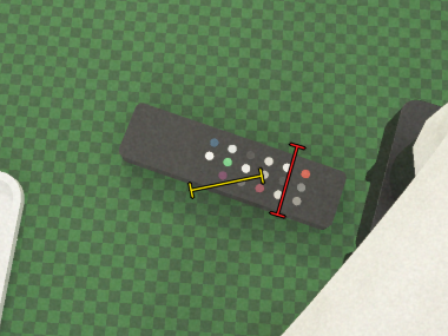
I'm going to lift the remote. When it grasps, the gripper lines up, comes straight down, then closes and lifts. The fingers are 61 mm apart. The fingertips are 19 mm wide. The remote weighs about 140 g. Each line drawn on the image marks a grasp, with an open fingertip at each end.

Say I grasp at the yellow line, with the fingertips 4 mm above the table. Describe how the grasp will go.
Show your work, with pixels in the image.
Open fingertips: (191, 190) and (261, 175)
Way in: a finger hits the remote at (265, 183).
Answer: A finger hits the remote on the way in.
